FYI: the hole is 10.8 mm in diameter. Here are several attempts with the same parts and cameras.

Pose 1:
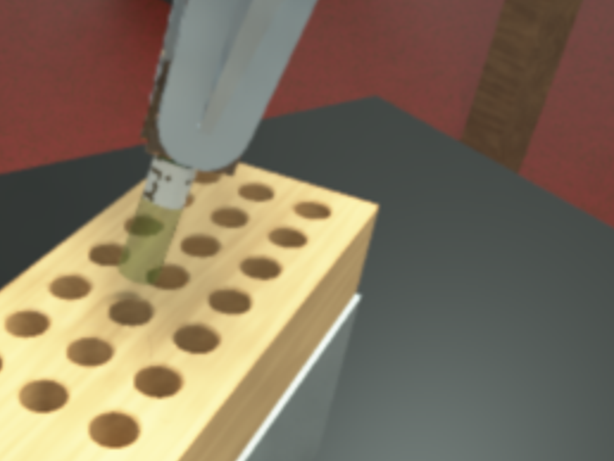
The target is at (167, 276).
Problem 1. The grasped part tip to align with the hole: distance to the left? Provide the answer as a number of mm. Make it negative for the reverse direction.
-7.6

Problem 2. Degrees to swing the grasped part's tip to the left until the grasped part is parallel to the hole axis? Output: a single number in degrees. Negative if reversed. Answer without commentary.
-14

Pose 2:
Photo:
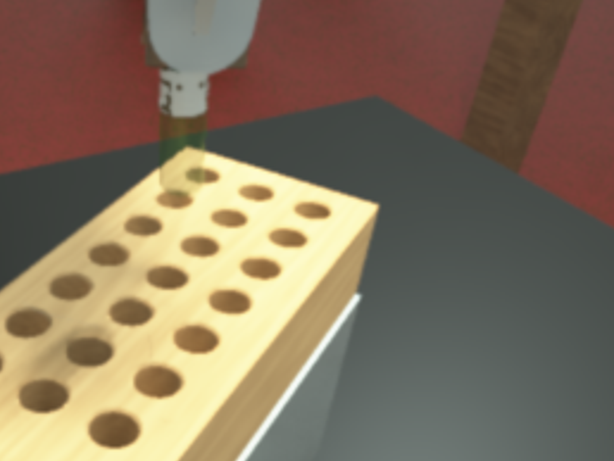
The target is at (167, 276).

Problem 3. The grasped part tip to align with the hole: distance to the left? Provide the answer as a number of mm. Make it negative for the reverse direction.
+1.3

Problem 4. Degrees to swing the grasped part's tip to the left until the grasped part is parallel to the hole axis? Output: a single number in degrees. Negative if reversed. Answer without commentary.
+3

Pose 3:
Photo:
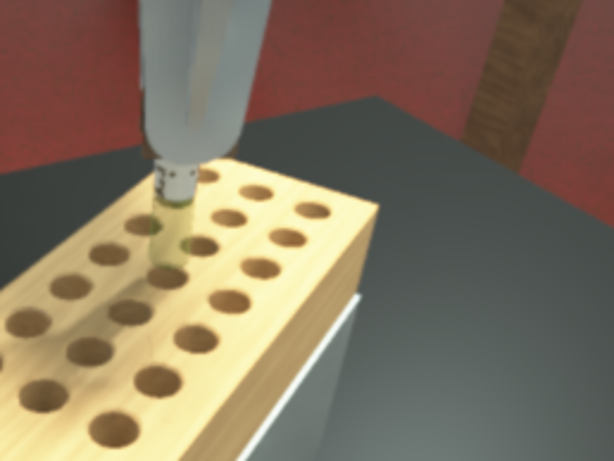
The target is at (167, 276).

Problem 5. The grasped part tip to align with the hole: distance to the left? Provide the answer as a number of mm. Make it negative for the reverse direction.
0.0

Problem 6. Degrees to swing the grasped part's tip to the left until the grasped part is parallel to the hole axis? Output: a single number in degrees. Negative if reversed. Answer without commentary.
0

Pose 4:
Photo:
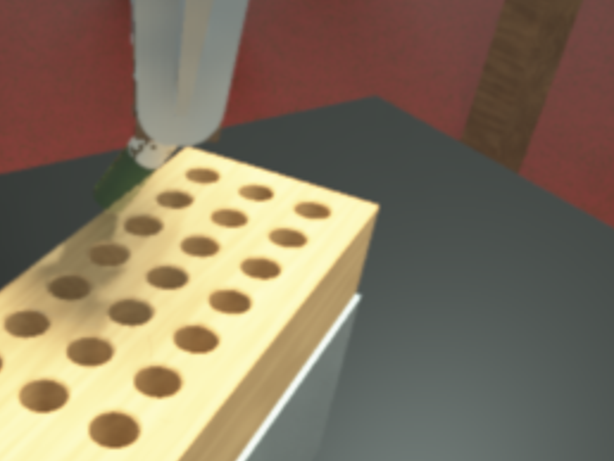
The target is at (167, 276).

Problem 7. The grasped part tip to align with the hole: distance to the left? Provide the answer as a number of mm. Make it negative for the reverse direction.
-17.0

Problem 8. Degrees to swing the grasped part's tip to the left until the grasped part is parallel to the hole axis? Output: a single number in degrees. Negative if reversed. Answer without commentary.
-28

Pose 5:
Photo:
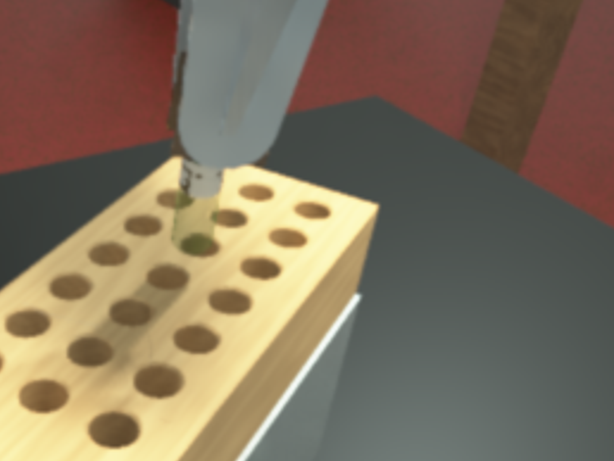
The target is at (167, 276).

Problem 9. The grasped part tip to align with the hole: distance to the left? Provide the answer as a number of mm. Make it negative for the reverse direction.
+5.3

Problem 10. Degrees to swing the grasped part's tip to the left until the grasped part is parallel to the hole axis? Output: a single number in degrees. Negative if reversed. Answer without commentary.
-1

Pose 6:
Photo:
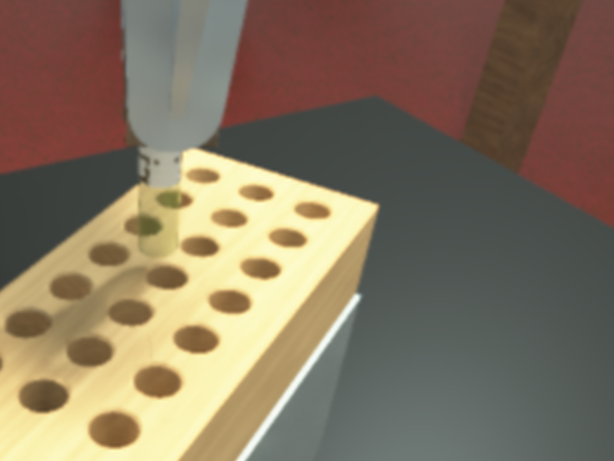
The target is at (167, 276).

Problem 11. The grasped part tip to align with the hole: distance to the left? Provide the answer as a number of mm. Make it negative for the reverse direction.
-3.0

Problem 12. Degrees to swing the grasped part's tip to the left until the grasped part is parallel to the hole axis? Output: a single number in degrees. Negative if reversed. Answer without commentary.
+2

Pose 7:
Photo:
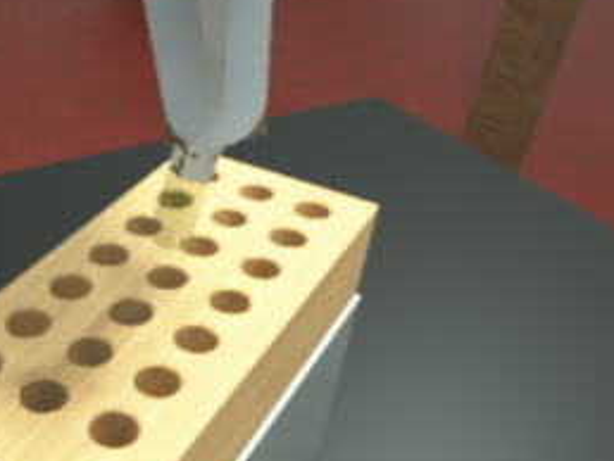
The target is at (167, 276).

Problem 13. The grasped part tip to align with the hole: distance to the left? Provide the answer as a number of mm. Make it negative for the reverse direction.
-0.5

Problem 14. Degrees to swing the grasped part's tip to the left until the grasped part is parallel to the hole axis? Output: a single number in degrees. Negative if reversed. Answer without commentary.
-11
